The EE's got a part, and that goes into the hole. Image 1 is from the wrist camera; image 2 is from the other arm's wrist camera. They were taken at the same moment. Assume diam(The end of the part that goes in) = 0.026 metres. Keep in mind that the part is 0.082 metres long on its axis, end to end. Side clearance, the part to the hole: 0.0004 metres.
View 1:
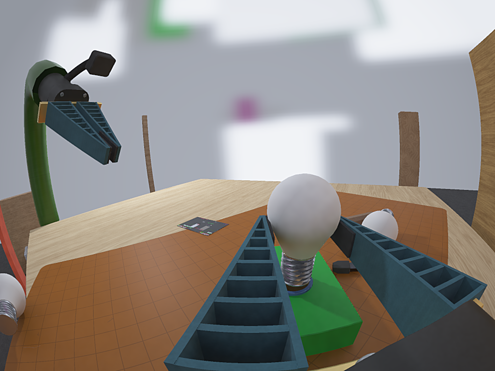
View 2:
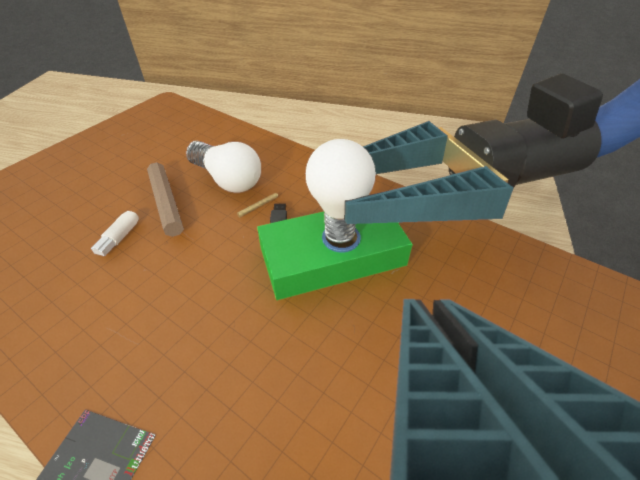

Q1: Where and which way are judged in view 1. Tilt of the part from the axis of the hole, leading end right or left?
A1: Left
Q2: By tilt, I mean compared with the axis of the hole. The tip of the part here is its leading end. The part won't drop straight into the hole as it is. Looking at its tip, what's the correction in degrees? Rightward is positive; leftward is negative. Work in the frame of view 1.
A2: +5°
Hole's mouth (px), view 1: (292, 280)
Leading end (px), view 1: (295, 277)
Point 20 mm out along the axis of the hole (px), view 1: (293, 260)
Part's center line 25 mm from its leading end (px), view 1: (299, 251)
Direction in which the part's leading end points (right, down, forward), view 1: [-0.02, 0.98, 0.20]
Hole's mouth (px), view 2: (341, 236)
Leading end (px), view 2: (340, 233)
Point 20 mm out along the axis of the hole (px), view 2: (342, 219)
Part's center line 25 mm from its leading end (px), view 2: (340, 209)
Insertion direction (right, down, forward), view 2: [0.00, 0.68, 0.73]
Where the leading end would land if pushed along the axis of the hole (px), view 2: (339, 234)
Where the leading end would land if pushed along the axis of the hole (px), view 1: (294, 279)
